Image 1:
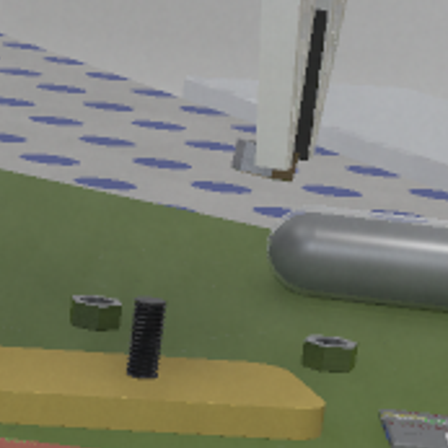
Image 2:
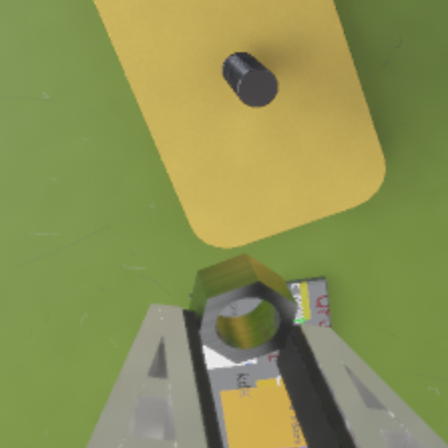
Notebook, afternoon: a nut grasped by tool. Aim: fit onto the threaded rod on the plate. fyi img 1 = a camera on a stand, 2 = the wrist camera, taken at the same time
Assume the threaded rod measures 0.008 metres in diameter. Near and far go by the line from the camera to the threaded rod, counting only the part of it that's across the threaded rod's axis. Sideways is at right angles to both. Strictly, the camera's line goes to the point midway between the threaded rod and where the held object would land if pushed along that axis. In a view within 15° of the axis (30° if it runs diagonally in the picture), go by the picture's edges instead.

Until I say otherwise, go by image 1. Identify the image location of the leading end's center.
(261,174)
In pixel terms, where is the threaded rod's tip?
(150,300)
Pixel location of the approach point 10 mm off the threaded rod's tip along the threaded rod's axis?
(155,258)
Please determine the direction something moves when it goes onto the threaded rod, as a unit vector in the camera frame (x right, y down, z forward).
[-0.11, 0.95, 0.29]
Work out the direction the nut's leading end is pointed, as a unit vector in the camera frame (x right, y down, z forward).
[-0.22, 0.95, 0.22]
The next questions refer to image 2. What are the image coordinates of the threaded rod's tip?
(258,88)
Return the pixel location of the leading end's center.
(234,293)
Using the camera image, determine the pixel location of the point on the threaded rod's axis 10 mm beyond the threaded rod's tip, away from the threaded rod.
(270,102)
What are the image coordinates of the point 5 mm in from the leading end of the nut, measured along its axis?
(243,315)
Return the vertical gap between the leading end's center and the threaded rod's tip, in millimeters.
34.2
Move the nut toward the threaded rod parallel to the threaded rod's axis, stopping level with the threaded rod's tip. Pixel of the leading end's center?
(203,199)
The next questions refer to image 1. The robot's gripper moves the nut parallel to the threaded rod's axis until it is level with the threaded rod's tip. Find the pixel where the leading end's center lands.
(242,321)
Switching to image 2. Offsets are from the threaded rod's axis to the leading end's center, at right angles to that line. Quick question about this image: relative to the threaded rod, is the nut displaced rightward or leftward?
It's displaced leftward.
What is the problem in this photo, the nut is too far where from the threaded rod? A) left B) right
A
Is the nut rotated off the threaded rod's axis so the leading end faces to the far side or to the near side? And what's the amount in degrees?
7 deg to the near side
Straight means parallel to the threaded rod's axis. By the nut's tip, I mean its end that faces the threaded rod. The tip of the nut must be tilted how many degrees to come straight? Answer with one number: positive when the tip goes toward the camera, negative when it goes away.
-7°
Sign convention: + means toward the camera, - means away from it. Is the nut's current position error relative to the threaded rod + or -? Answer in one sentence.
The error is -.
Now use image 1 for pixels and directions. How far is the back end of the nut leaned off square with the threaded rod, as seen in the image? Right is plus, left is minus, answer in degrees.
6°
